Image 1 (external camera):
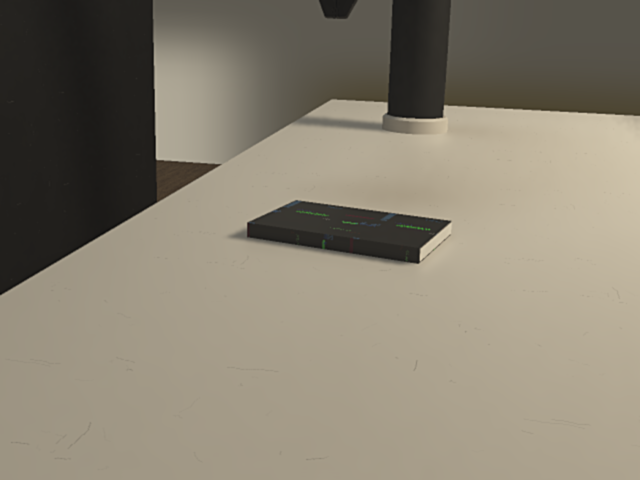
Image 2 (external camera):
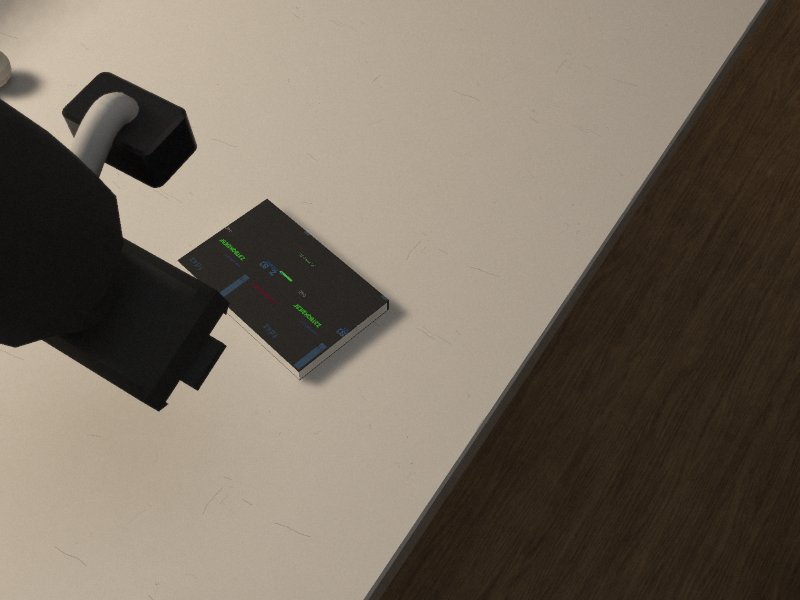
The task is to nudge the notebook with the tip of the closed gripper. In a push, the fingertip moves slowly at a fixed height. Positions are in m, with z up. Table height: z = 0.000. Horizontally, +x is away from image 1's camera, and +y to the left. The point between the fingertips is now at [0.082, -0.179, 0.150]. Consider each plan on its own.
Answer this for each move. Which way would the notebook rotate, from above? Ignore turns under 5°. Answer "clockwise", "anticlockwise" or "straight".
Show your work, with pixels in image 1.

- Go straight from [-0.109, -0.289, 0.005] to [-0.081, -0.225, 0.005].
Center of mass: [351, 228]
Path: [496, 250] to [397, 236]
Looking along the push, its line passes 0.001 m left of the center of mass.
That leaves almost no lever to turn it.
Answer: straight

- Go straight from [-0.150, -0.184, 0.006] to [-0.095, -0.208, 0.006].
Center of mass: [351, 228]
Path: [340, 263] to [373, 239]
Looking along the push, its line passes 0.025 m right of the center of mass.
Pushing on the right turns it counterclockwise.
Answer: anticlockwise

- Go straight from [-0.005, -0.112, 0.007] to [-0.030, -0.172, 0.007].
Center of mass: [351, 228]
Path: [245, 203] to [321, 213]
Looking along the push, its line passes 0.025 m left of the center of mass.
Pushing on the left turns it clockwise.
Answer: clockwise

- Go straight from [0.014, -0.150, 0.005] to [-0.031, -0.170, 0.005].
Center of mass: [351, 228]
Path: [294, 201] to [319, 215]
Looking along the push, its line passes 0.006 m right of the center of mass.
Pushing on the right turns it counterclockwise.
Answer: anticlockwise

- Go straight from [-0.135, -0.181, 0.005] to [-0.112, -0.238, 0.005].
Center of mass: [351, 228]
Path: [336, 256] to [420, 249]
Looking along the push, its line passes 0.059 m right of the center of mass.
Pushing on the right turns it counterclockwise.
Answer: anticlockwise

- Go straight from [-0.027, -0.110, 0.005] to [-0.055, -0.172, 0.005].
Center of mass: [351, 228]
Path: [240, 212] to [321, 224]
Looking along the push, its line passes 0.002 m left of the center of mass.
That leaves almost no lever to turn it.
Answer: straight
